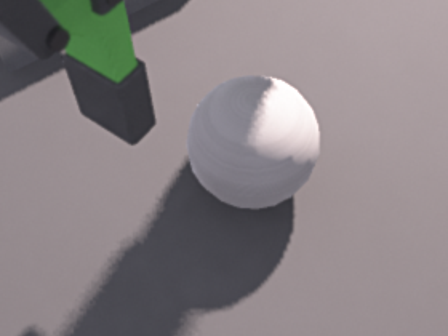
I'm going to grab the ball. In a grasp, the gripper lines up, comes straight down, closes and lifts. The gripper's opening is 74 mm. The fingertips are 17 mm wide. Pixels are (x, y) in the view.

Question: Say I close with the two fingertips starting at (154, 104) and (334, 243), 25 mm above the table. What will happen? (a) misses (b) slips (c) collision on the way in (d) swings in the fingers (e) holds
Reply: e
